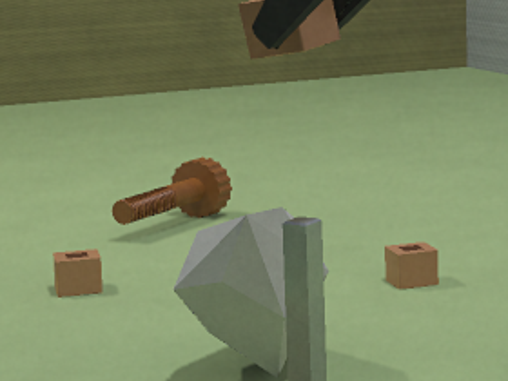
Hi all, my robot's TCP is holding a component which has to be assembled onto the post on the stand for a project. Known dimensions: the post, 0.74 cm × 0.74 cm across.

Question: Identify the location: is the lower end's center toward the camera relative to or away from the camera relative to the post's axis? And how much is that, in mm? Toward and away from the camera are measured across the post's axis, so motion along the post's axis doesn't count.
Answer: Can't tell exactly from this view: somewhere between 2 mm toward and 9 mm away. A closer look or another angle would help.
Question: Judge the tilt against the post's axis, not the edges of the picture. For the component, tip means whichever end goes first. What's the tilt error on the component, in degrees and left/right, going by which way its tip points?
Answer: 10° right
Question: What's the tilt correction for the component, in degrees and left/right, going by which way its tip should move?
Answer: 10° left
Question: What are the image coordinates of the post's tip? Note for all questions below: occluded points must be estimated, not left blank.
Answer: (302, 219)
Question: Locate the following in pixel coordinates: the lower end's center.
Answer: (296, 49)
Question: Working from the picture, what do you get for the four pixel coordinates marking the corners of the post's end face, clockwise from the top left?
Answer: (285, 221), (299, 216), (318, 218), (305, 222)
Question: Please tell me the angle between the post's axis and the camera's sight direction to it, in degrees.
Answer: 78°
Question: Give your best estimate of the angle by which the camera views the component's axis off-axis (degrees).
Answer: 85°
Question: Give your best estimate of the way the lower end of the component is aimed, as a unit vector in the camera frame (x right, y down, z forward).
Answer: [0.19, 0.97, 0.15]
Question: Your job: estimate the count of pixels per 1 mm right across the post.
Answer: 3.9
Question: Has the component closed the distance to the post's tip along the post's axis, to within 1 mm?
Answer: no
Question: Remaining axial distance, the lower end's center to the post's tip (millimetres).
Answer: 45 mm
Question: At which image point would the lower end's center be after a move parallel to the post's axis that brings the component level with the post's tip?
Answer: (301, 219)
